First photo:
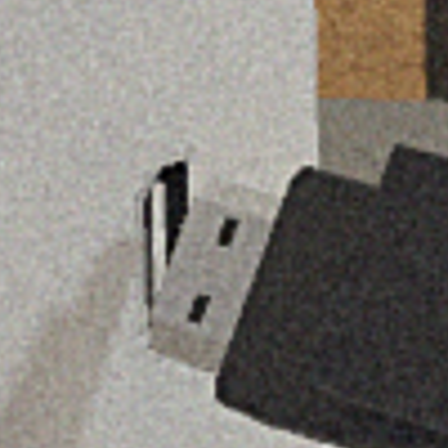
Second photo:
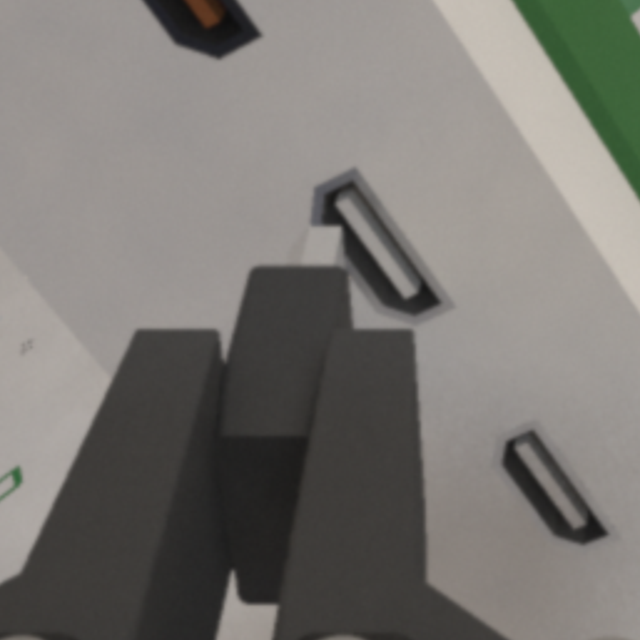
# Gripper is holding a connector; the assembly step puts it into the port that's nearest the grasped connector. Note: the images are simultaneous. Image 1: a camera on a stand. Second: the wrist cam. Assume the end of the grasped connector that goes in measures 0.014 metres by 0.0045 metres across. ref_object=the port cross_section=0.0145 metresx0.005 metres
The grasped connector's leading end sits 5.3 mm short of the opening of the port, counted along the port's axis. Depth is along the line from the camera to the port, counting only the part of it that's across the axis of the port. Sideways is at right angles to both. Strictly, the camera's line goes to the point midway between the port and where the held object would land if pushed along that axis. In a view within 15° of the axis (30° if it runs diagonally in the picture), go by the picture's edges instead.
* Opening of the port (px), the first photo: [167, 256]
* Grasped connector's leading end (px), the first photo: [184, 265]
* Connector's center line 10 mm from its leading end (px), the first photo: [288, 296]
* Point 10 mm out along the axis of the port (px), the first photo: [265, 279]
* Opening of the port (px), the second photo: [375, 253]
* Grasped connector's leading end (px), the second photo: [321, 292]
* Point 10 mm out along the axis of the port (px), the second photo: [354, 316]
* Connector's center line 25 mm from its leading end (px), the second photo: [282, 486]
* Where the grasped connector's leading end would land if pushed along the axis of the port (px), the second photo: [333, 260]
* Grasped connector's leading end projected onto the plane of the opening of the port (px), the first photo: [133, 253]

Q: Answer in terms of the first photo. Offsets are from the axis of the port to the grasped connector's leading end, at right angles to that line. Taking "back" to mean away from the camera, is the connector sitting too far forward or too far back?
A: too far forward

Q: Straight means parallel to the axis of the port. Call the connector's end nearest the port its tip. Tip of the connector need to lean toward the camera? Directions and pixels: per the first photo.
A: No

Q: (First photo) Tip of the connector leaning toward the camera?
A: Yes

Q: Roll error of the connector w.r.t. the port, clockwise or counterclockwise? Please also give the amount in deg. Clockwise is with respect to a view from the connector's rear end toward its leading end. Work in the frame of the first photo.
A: Clockwise, 31 deg

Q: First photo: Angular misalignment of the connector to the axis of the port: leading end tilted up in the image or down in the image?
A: Up

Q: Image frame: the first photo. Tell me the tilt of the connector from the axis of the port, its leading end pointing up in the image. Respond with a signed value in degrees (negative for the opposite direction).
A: 3

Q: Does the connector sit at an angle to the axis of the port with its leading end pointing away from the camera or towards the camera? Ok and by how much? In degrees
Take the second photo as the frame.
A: Towards, 1 deg
